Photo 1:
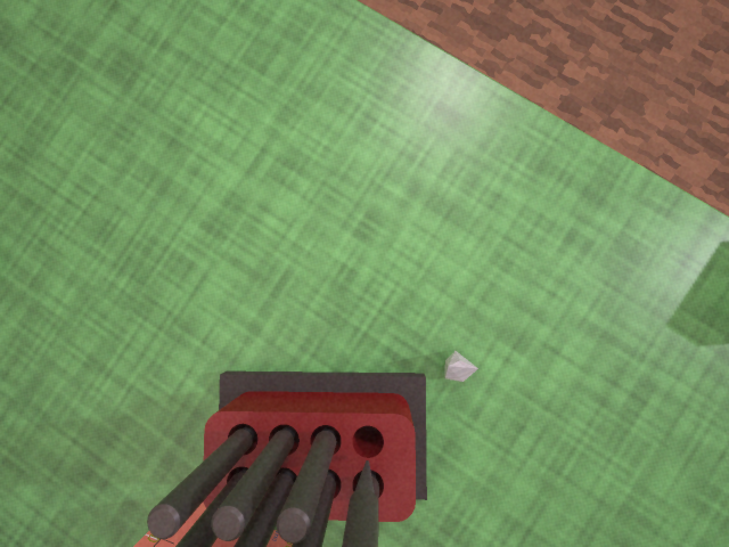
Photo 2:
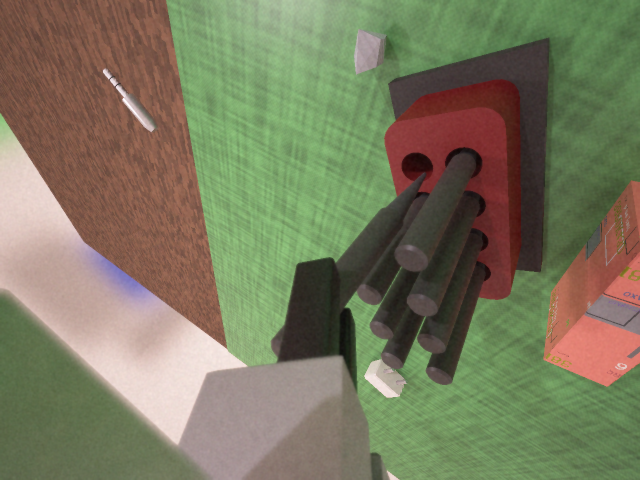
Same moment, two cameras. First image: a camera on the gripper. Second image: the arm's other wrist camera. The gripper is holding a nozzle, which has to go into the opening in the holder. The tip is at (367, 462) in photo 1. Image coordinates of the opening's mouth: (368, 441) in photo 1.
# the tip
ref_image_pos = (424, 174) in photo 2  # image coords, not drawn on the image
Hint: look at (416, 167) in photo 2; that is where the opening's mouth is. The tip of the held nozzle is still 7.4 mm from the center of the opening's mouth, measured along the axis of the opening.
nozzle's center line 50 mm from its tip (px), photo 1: (361, 528)
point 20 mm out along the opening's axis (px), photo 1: (366, 461)
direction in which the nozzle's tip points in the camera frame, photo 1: [0.05, 0.10, 0.99]
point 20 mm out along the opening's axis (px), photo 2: (400, 189)
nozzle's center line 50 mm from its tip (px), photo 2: (372, 242)
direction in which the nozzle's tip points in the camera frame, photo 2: [0.56, -0.59, 0.58]
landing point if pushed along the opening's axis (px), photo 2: (430, 166)
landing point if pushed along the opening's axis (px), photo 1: (368, 455)

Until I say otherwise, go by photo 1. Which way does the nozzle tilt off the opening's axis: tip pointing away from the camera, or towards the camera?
away

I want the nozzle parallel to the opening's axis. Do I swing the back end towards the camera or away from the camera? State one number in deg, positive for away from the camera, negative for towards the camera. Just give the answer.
2

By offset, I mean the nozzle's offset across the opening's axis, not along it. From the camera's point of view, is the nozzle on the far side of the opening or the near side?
The far side
